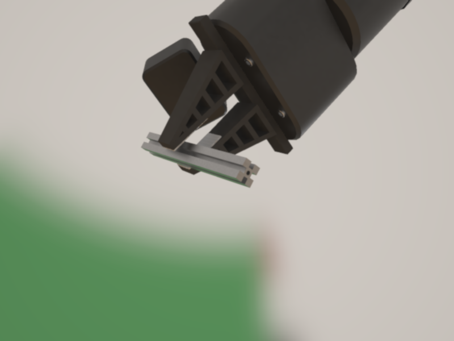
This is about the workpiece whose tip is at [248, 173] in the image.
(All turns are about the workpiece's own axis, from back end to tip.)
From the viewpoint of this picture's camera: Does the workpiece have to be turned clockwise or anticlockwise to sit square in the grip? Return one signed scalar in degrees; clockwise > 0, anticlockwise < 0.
17
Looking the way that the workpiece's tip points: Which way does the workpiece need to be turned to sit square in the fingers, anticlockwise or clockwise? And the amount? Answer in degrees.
anticlockwise, 17 degrees
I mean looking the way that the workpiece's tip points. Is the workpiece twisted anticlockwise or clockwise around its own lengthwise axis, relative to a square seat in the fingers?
clockwise
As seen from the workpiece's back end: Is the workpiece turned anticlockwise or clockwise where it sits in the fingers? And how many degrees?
clockwise, 17 degrees
